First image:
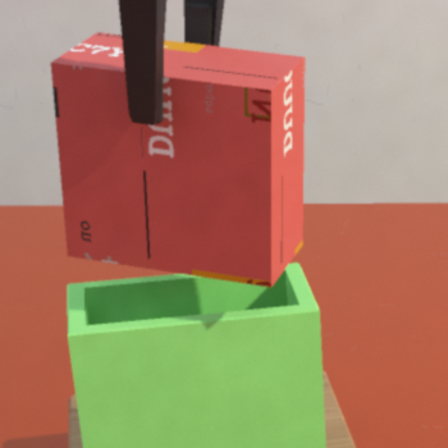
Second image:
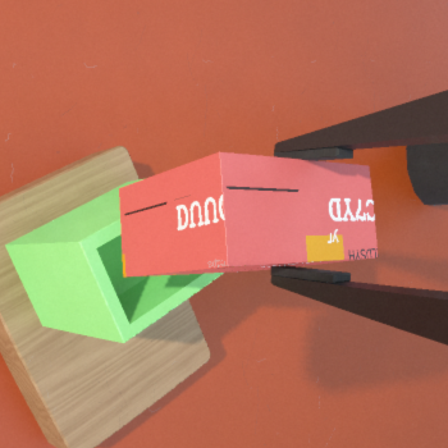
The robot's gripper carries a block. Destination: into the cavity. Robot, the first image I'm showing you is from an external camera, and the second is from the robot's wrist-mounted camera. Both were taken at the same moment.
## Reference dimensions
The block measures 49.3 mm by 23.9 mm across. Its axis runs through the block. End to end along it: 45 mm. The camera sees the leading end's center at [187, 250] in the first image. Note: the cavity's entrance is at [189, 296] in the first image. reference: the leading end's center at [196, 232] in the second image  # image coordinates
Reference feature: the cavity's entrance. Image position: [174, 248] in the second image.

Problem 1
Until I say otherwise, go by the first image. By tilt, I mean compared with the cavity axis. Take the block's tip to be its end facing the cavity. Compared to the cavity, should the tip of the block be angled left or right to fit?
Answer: Right.

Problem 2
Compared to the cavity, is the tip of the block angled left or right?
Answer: Left.

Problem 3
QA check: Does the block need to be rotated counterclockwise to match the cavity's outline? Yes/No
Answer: Yes

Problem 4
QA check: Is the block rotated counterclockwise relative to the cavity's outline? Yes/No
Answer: No

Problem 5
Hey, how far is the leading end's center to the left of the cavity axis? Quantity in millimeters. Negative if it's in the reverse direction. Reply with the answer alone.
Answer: -0.3

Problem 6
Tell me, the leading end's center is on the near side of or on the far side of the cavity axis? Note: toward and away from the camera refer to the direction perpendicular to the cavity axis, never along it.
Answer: Near side

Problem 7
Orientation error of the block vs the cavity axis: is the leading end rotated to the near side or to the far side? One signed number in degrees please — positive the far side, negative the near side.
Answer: 5

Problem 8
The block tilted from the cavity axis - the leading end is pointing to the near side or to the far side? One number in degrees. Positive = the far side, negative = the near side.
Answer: 5
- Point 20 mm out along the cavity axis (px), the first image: [182, 216]
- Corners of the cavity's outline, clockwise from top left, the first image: [84, 287], [285, 269], [299, 304], [85, 325]
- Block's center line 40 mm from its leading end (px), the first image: [180, 83]
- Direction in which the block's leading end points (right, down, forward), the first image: [-0.04, 0.84, 0.54]
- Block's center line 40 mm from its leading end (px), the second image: [292, 213]
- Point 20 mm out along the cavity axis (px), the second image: [218, 246]
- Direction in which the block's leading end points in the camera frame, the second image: [-0.51, 0.18, 0.84]
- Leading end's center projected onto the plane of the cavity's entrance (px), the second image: [168, 234]
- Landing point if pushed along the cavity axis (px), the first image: [191, 303]

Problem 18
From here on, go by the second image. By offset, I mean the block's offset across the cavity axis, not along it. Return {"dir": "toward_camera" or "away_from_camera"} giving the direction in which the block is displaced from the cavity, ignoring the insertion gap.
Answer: {"dir": "toward_camera"}

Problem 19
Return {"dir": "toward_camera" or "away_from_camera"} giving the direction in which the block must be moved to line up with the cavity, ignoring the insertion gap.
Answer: {"dir": "away_from_camera"}

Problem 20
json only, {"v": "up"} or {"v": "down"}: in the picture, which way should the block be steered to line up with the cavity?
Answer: {"v": "down"}

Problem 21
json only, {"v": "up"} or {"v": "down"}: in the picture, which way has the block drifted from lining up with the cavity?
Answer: {"v": "up"}
